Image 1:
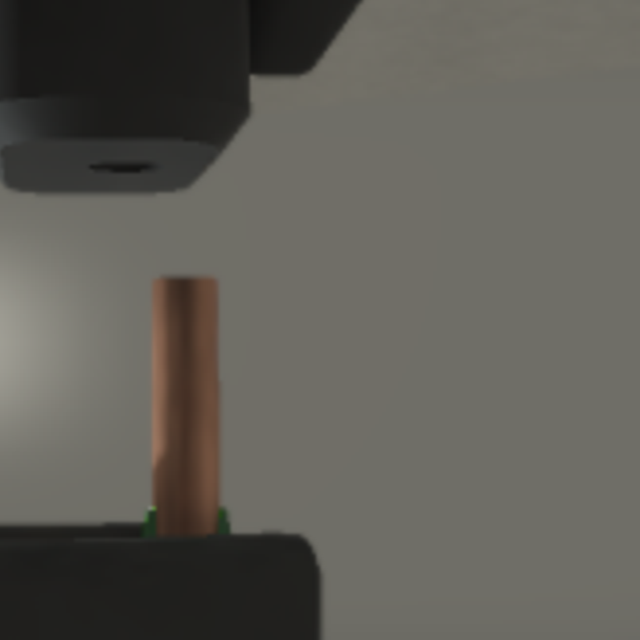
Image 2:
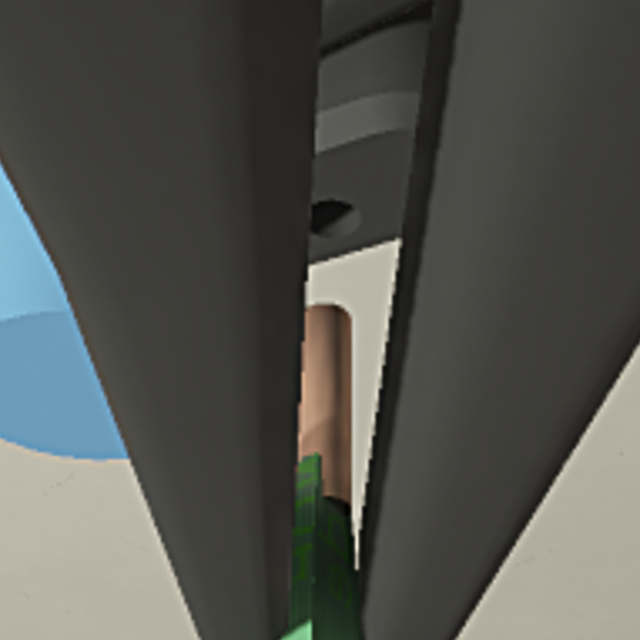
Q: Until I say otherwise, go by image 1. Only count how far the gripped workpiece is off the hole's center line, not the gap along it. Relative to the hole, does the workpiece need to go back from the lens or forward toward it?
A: Forward toward the lens, 2.3 mm.
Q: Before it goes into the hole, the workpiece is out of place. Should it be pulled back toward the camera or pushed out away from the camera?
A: Pulled back
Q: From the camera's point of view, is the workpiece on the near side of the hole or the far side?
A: The far side.
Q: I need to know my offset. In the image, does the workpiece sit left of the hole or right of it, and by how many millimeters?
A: Right of it, 3.1 mm
